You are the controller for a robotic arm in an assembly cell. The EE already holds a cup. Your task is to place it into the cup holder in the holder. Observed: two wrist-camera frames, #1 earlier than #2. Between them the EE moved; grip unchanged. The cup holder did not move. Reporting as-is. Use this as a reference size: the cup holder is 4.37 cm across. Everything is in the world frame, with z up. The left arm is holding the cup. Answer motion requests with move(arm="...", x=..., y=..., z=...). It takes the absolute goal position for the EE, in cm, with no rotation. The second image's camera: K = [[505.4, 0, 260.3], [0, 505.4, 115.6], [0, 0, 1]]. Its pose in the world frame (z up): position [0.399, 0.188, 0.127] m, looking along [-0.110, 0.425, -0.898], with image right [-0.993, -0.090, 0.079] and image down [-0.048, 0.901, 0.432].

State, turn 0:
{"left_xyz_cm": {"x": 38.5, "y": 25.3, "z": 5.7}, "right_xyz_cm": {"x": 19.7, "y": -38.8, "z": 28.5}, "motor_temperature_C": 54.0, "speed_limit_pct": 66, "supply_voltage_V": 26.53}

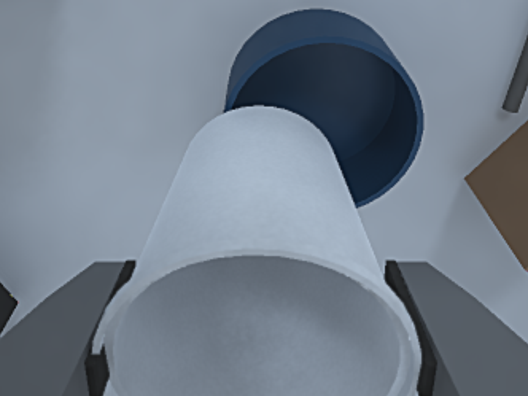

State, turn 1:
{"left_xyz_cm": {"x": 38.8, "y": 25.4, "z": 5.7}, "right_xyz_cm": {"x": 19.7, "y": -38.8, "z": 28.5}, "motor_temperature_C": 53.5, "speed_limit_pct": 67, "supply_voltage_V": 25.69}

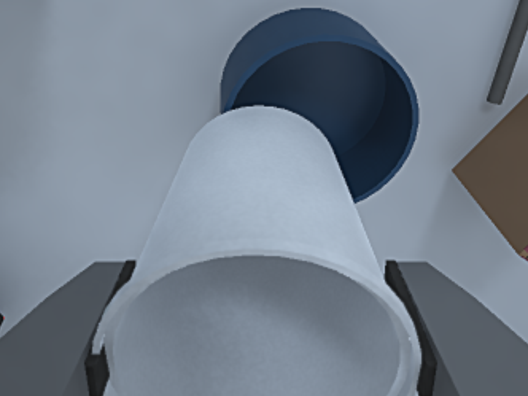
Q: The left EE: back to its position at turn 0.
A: move(arm="left", x=38.5, y=25.3, z=5.7)

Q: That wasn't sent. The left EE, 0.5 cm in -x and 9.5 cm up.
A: move(arm="left", x=38.3, y=25.4, z=15.2)

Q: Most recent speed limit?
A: 67%
